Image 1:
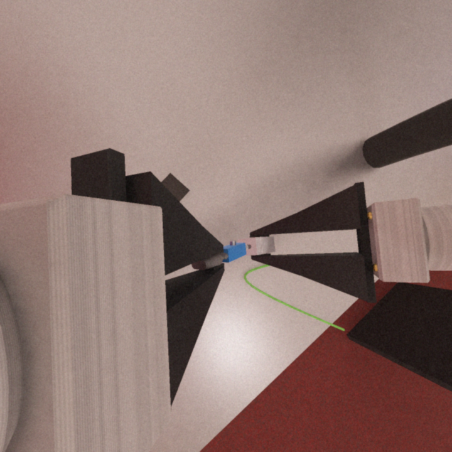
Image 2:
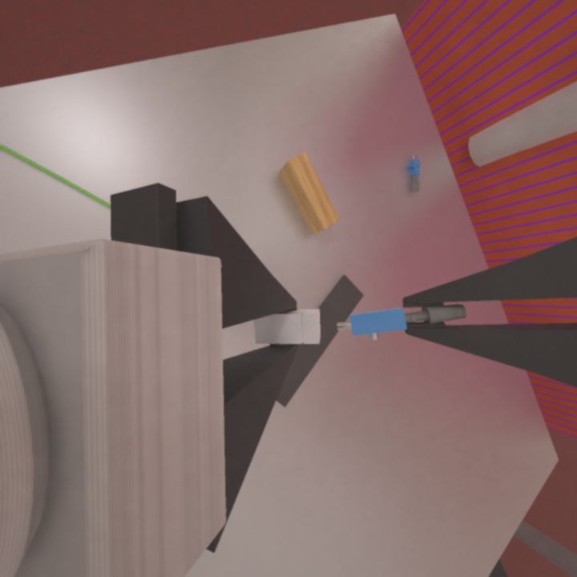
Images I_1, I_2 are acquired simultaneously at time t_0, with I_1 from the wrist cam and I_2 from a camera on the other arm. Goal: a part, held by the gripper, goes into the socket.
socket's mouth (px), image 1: (247, 246)
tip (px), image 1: (244, 247)
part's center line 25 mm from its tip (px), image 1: (226, 253)
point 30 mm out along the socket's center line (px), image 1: (223, 249)
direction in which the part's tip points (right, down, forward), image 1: [0.57, -0.11, 0.82]
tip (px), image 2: (337, 326)
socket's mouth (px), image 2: (319, 325)
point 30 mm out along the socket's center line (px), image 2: (380, 324)
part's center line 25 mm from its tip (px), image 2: (391, 319)
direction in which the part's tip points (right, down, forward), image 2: [-0.96, 0.16, 0.23]
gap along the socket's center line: 9 mm
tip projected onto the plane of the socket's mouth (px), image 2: (319, 326)
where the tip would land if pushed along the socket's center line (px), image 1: (250, 246)
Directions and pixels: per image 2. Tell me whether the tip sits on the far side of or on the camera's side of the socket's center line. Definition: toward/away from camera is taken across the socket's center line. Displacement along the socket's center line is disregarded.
camera's side
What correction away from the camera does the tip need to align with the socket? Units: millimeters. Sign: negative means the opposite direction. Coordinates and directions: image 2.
4
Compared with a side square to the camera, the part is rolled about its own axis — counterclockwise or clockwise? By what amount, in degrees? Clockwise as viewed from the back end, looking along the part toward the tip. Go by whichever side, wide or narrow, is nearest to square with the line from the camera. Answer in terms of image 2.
Unclear from this view: probably between 6° clockwise and 24° counterclockwise. A closer look or another angle would help.
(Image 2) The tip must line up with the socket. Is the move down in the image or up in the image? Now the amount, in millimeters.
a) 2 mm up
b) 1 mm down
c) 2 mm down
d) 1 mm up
d
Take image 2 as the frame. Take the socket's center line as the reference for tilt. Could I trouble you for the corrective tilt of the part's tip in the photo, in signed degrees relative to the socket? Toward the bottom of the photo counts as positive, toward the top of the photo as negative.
-7°
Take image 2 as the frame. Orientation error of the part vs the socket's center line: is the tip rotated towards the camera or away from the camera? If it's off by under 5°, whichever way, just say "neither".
away
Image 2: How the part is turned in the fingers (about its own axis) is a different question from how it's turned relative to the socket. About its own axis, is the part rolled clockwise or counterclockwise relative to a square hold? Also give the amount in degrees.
Can't tell exactly from this view: probably between 9° clockwise and 20° counterclockwise. I'd look again from closer, or from another side.
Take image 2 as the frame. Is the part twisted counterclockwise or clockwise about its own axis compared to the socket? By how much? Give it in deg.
Unclear from this view: somewhere between 25° clockwise and 4° counterclockwise. I'd look again from closer, or from another side.
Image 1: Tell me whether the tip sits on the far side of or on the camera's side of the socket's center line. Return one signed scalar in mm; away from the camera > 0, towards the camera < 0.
-4
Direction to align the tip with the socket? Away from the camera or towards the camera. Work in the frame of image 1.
away
